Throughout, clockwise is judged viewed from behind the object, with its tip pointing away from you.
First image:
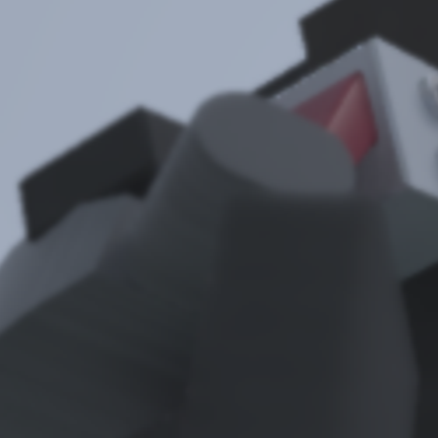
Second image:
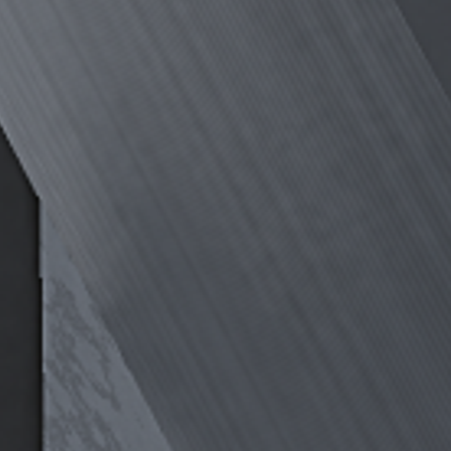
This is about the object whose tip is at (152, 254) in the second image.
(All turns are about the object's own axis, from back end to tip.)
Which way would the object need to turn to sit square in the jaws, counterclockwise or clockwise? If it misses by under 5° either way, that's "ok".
clockwise
